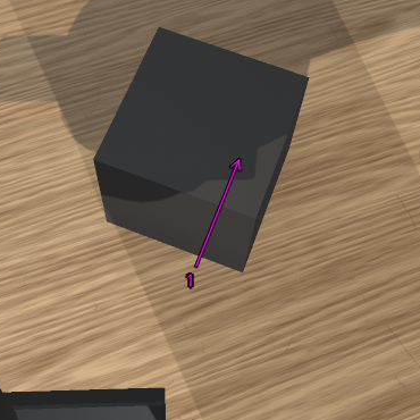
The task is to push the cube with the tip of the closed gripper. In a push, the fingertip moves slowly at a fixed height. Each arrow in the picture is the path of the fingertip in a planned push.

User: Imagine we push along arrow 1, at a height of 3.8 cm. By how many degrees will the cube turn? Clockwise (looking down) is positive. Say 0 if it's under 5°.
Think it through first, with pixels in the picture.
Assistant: The push goes from [196, 266] to [238, 160].
In the picture, it goes mostly up.
The center of mass is at [202, 153]. Projected to the push's height, it's at [202, 146].
The push's line passes right of the center of mass.
Pushing up, right of the center of mass, turns it counterclockwise.
Answer: -32
